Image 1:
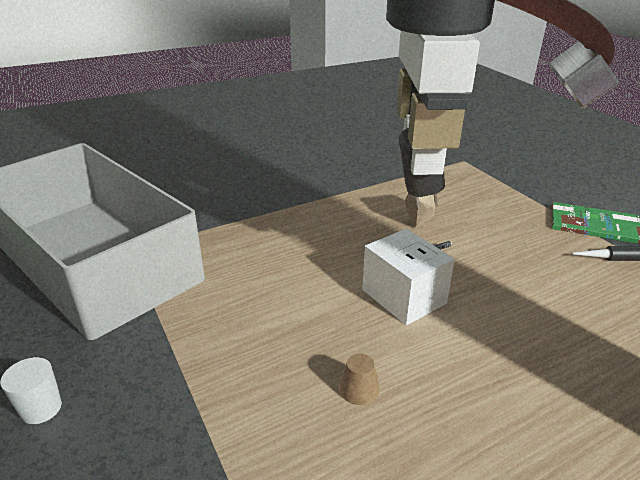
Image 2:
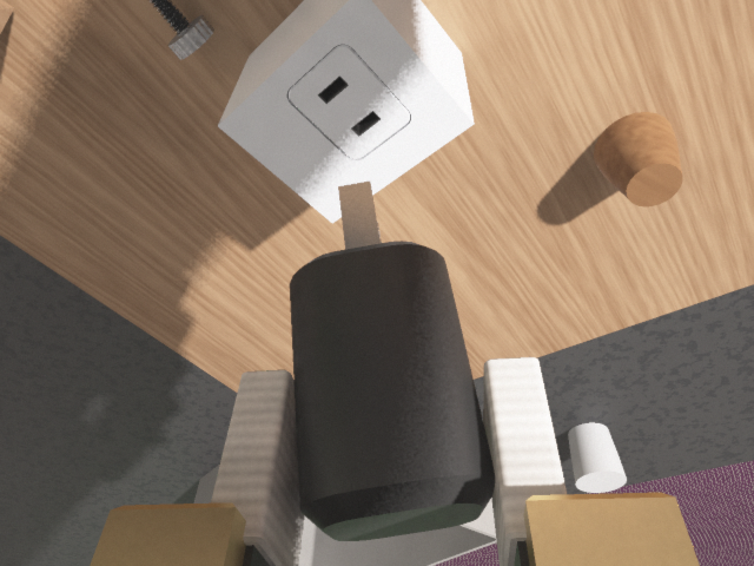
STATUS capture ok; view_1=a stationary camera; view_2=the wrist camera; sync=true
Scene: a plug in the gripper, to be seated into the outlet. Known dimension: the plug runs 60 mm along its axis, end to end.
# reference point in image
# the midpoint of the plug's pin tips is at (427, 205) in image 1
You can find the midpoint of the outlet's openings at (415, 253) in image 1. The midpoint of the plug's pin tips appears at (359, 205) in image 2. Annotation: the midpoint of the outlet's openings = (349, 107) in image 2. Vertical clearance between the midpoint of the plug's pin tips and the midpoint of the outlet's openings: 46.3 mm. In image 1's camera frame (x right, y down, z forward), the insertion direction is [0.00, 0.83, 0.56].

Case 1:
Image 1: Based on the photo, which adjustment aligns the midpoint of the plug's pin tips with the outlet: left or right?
left
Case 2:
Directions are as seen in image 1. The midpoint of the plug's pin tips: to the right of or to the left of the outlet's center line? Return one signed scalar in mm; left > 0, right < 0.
-3.8
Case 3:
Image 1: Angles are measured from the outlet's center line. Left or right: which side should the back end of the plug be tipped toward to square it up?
Right
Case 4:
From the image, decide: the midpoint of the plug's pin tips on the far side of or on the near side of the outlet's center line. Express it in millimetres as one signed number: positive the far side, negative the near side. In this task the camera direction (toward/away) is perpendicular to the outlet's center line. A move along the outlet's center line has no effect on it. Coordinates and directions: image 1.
-4.6
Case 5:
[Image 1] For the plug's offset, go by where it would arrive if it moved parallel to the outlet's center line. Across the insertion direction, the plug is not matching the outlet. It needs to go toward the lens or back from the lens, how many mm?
Back from the lens, 4.6 mm.
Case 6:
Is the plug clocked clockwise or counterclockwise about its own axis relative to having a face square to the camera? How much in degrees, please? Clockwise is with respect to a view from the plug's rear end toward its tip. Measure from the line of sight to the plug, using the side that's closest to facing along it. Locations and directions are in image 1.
7° counterclockwise
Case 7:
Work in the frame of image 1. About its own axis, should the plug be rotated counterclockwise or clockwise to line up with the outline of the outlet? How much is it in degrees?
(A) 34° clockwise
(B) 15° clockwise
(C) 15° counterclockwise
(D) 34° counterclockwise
D
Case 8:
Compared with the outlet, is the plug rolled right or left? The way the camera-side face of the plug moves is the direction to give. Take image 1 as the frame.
left
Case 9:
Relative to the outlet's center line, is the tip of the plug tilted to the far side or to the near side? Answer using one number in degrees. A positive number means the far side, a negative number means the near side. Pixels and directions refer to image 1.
10
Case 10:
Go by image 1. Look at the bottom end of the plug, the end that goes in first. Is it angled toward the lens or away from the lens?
away
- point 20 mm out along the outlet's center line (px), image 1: (418, 232)
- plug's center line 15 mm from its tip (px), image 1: (425, 189)
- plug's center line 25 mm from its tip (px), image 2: (374, 312)
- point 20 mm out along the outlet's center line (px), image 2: (344, 148)
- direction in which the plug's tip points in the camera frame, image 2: [-0.13, -0.83, 0.54]
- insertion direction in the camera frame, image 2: [0.03, -0.71, 0.70]
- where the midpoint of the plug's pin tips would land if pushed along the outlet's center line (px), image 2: (368, 96)
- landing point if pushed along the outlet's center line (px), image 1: (420, 257)
